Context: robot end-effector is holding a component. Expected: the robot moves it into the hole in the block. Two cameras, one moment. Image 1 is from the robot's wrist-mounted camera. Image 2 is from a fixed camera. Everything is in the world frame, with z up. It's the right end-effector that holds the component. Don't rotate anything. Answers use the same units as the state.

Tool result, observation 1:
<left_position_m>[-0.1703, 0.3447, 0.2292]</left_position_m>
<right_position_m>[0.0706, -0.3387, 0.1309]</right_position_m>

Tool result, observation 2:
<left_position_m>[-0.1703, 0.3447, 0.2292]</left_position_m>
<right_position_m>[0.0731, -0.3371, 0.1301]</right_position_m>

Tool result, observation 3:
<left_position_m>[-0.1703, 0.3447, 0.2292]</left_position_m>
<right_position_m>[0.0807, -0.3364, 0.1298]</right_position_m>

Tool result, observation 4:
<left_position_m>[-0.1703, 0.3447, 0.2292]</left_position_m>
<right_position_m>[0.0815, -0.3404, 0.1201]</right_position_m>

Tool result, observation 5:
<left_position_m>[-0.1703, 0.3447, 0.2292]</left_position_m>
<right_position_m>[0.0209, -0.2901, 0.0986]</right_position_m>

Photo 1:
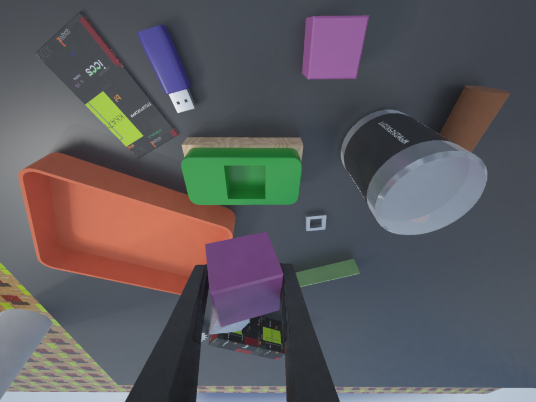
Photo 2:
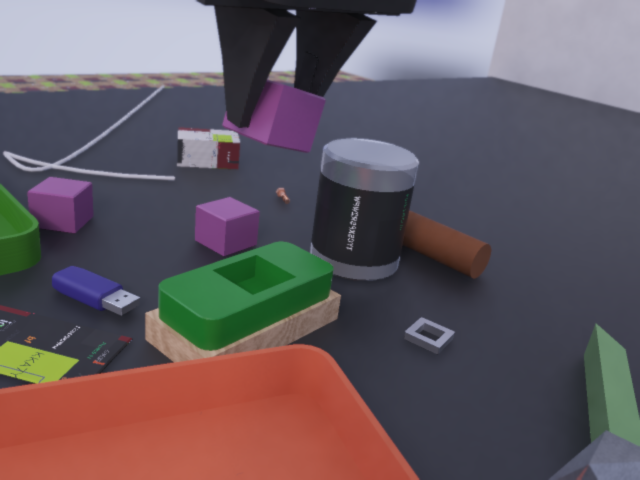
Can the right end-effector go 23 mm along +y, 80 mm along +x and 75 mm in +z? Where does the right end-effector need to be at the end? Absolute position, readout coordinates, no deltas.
[0.1009, -0.2671, 0.1736]
